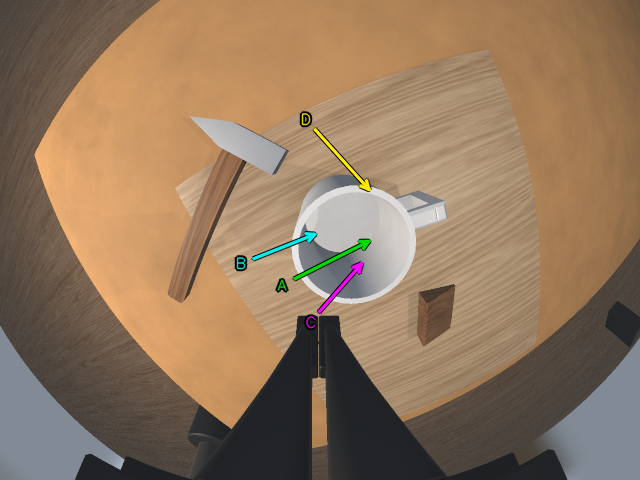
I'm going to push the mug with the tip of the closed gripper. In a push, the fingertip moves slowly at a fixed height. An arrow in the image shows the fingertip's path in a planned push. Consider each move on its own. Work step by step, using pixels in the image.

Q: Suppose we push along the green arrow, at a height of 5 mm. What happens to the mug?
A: Center of mass: [355, 224]
Path: [294, 278] to [368, 241]
Looking along the push, its line passes 27 mm right of the center of mass.
Pushing on the right turns it counterclockwise.
Answer: It slides, and turns counterclockwise by about 45° (seen from above).

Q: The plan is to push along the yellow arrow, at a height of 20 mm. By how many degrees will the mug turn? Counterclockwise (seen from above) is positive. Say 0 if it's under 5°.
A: Center of mass: [355, 224]
Path: [315, 129] to [368, 189]
Looking along the push, its line passes 24 mm left of the center of mass.
Pushing on the left turns it clockwise.
Answer: -24
